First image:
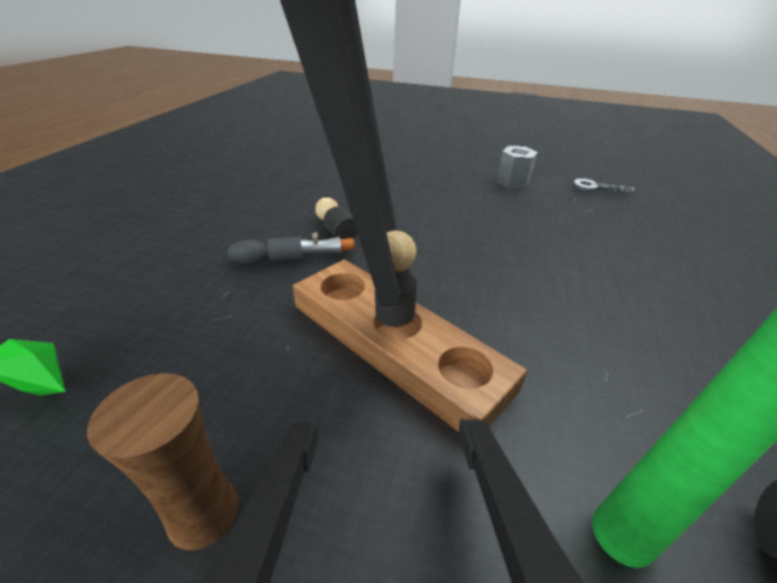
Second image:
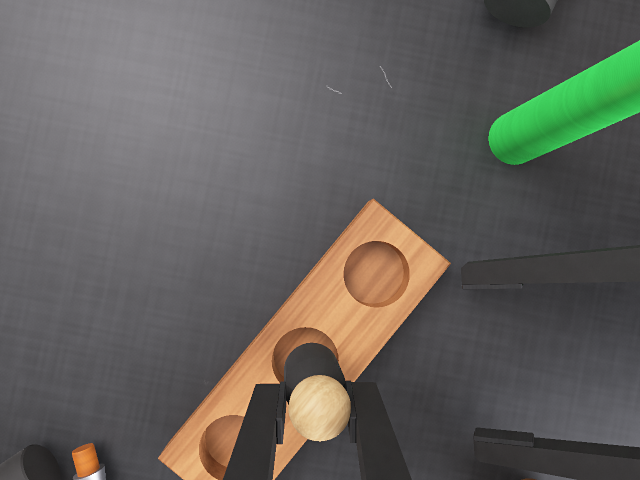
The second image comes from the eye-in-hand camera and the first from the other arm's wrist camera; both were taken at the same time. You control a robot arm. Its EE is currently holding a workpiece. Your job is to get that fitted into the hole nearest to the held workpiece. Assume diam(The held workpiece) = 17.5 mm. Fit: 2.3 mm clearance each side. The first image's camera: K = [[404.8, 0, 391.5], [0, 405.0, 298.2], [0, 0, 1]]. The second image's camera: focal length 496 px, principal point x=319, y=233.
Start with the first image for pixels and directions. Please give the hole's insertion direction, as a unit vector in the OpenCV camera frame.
[-0.04, 0.78, 0.63]
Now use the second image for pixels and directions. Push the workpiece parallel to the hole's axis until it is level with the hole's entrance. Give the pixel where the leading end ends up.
x=311, y=364
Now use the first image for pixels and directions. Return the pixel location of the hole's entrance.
x=397, y=322
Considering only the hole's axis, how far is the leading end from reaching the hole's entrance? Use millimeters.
7 mm
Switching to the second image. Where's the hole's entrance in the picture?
x=305, y=360
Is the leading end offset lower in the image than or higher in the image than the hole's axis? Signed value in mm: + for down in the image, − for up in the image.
1
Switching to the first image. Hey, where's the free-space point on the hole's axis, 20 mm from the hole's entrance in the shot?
x=399, y=286
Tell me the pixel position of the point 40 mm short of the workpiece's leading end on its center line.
x=395, y=235
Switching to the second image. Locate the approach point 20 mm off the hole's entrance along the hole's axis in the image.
x=305, y=377
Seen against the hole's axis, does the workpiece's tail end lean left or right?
right
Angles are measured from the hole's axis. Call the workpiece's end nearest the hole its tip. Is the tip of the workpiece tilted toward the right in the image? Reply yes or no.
no
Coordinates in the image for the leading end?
x=311, y=369
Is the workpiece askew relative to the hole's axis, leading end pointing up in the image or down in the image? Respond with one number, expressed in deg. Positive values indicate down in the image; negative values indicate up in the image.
-2
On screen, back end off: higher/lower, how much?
Lower, 2°
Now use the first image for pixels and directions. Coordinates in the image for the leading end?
x=395, y=313
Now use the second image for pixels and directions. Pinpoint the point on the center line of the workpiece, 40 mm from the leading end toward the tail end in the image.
x=322, y=418
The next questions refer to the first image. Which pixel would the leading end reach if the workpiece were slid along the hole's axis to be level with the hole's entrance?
x=394, y=324
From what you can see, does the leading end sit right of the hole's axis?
no
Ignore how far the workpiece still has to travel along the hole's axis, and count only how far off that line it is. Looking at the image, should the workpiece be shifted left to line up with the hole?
No
